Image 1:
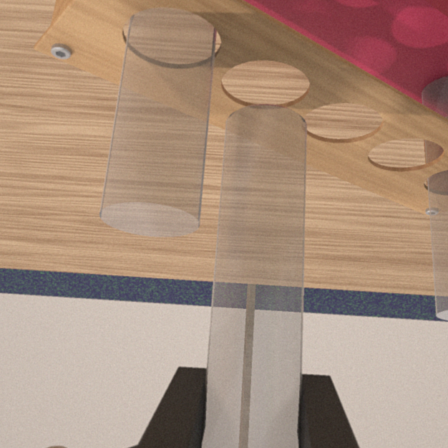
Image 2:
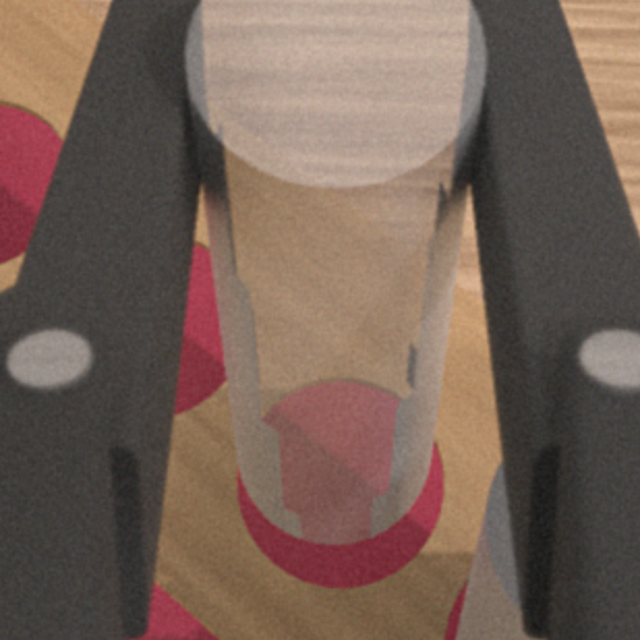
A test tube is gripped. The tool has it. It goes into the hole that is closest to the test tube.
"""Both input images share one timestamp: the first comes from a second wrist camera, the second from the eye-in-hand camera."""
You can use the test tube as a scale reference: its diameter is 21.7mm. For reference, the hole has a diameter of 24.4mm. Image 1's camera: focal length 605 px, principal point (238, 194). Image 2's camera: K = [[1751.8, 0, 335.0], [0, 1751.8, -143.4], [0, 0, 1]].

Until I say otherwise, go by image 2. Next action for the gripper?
It's lined up and straight, so push it straight in.
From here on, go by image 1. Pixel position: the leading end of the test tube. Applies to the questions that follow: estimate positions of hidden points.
(266, 123)
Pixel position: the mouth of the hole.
(265, 86)
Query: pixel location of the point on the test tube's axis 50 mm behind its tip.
(257, 308)
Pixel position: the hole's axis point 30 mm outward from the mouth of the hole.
(260, 186)
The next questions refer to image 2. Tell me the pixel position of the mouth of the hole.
(340, 479)
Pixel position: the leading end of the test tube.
(334, 446)
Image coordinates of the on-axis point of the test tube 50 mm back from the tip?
(334, 260)
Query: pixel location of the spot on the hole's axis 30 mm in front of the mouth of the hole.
(341, 387)
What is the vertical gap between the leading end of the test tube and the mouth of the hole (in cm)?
1.13 cm
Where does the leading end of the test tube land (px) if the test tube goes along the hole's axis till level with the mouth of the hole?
(334, 479)
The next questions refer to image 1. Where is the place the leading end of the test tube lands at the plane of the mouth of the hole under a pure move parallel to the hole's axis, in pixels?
(268, 86)
